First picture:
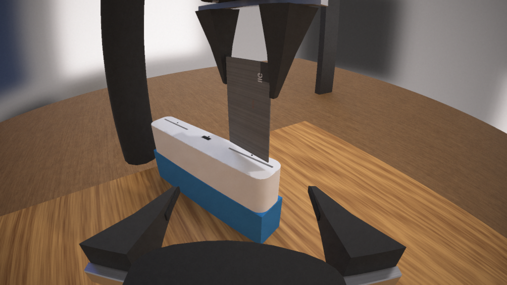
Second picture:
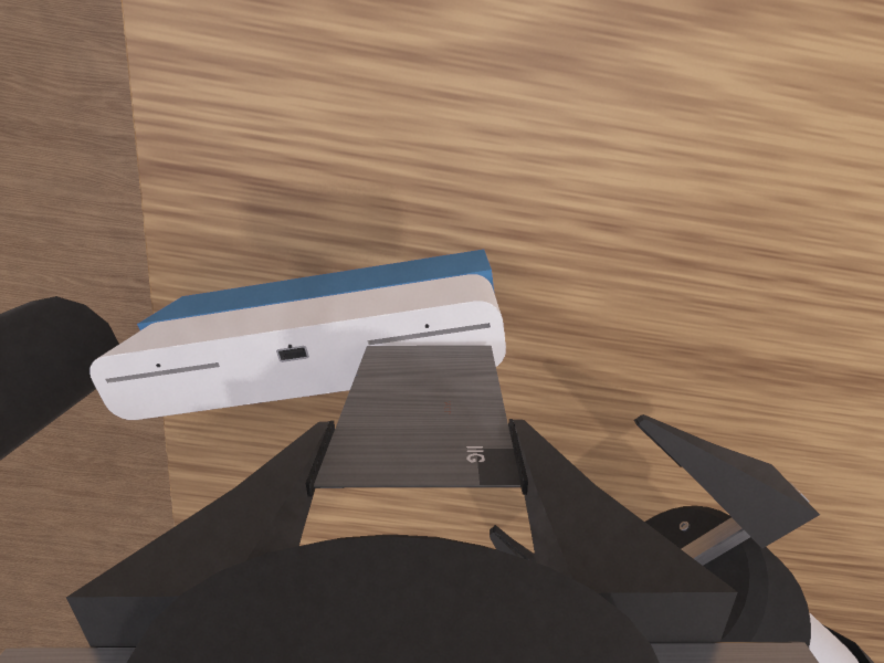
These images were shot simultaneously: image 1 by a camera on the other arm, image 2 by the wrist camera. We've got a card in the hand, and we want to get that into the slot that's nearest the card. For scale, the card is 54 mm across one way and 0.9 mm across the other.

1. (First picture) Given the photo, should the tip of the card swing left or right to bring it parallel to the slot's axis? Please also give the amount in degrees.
Left, 0.3°
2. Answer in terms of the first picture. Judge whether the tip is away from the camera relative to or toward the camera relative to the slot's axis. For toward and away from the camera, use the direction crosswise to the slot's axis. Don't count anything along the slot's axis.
Toward
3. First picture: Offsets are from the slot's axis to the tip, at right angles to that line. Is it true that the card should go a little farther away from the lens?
Yes
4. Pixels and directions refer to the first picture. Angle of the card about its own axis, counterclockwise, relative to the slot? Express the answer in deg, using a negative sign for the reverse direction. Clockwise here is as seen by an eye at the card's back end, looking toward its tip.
-8.4
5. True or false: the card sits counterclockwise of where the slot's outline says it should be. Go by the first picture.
False.
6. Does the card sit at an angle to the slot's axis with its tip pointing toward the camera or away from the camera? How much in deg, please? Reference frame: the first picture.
Toward, 0.2°
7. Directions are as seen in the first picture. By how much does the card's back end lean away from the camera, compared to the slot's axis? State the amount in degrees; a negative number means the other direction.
0.2
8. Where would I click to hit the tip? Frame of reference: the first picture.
(247, 151)
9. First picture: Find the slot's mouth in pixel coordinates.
(249, 157)
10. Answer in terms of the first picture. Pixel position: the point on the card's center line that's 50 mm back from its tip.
(246, 100)
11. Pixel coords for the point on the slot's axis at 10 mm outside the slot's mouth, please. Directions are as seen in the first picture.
(249, 148)
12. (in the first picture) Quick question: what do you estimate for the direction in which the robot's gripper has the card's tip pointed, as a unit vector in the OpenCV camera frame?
[0.00, 0.87, 0.48]
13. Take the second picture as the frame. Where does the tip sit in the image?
(428, 346)
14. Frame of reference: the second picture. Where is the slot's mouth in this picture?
(428, 334)
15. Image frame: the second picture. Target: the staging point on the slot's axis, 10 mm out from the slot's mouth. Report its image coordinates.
(427, 343)
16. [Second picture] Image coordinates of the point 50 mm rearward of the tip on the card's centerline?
(423, 410)
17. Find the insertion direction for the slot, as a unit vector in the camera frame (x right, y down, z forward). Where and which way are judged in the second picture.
[0.00, -0.40, 0.92]
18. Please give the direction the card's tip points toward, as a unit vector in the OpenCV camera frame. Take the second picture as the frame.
[0.01, -0.40, 0.92]
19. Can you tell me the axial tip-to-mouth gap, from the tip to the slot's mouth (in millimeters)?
7.7 mm
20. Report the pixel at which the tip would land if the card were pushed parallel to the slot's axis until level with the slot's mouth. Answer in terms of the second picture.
(429, 338)
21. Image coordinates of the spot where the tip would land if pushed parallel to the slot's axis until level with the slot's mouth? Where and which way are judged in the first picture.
(247, 158)
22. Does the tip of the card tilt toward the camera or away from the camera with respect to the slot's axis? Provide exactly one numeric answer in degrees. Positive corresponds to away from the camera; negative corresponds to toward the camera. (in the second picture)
-0.1
